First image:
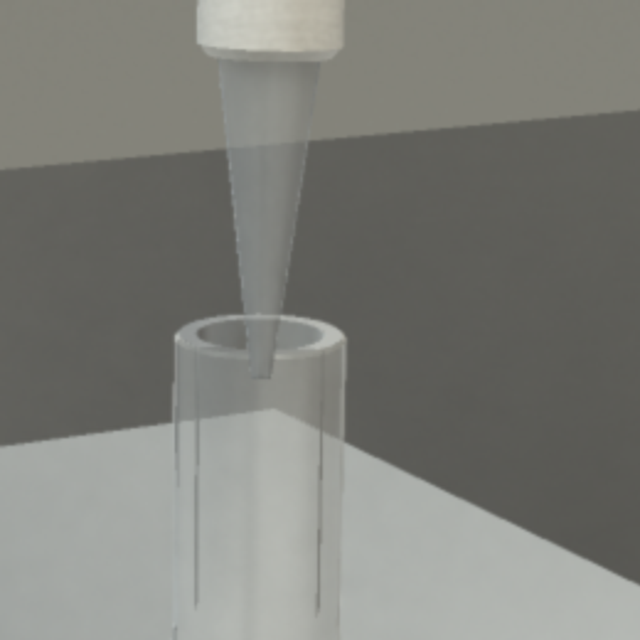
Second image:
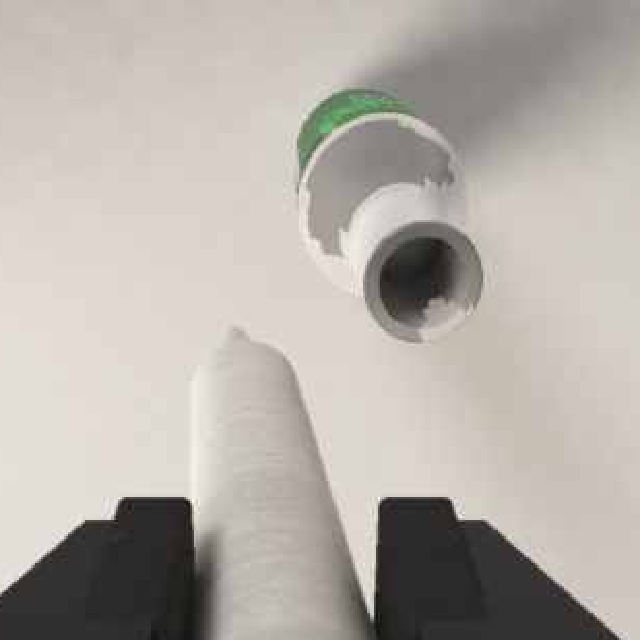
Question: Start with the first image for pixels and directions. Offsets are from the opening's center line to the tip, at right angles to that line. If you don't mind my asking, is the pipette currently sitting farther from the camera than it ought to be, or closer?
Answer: closer

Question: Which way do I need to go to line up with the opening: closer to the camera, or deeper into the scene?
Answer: Deeper into the scene.

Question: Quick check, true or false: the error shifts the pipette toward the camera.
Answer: True

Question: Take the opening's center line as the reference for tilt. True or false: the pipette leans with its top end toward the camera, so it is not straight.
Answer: False

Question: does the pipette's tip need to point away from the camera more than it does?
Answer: yes

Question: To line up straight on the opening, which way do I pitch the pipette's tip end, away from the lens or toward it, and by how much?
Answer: Away from the lens, 4°
